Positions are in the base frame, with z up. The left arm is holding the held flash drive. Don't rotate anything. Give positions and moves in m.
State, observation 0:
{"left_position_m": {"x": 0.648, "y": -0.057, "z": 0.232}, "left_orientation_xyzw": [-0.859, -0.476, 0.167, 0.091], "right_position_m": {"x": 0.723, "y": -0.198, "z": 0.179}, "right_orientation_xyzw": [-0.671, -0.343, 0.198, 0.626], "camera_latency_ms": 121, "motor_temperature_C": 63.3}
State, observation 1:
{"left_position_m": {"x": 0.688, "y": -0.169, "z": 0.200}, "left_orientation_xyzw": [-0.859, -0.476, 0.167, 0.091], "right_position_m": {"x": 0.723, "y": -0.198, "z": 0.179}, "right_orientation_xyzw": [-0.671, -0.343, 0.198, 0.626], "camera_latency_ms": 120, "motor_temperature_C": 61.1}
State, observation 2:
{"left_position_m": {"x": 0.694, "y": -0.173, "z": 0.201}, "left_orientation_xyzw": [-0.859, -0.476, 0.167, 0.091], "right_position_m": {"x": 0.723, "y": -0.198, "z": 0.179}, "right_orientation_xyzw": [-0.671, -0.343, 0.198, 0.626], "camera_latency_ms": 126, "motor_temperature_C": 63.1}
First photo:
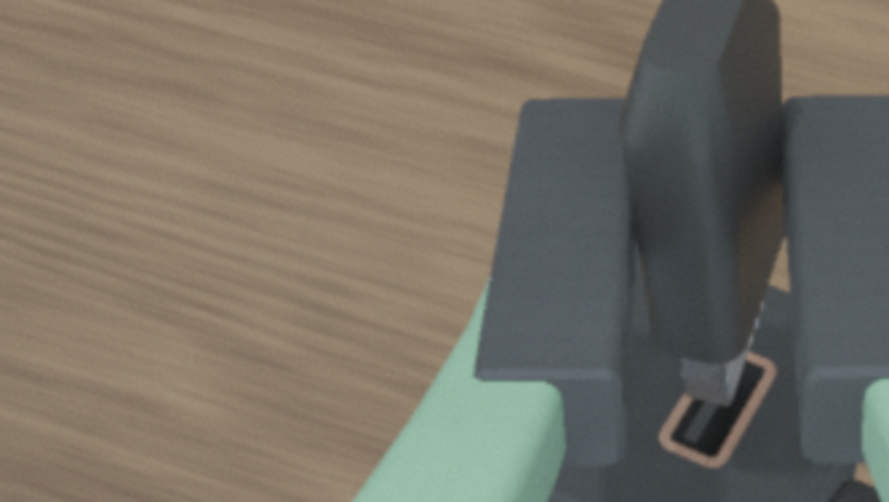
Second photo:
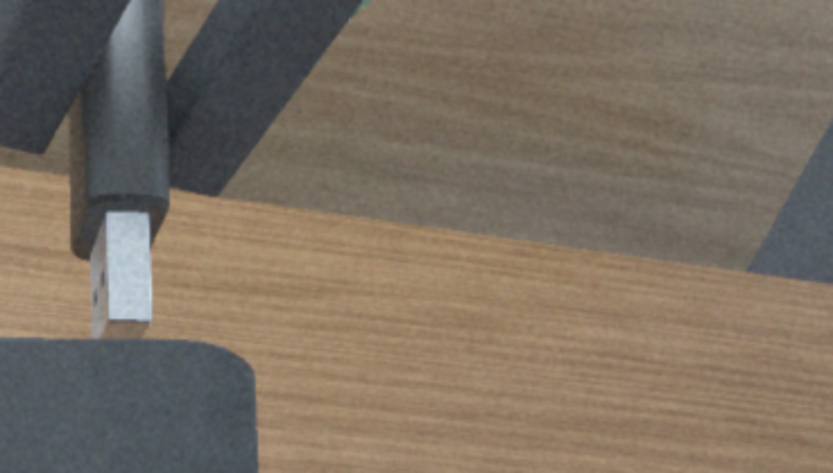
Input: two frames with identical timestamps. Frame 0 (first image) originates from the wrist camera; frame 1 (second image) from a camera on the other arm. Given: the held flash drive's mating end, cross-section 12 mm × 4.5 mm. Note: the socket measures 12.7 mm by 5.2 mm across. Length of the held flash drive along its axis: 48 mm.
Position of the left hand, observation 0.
{"x": 0.648, "y": -0.057, "z": 0.232}
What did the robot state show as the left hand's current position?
{"x": 0.694, "y": -0.173, "z": 0.201}
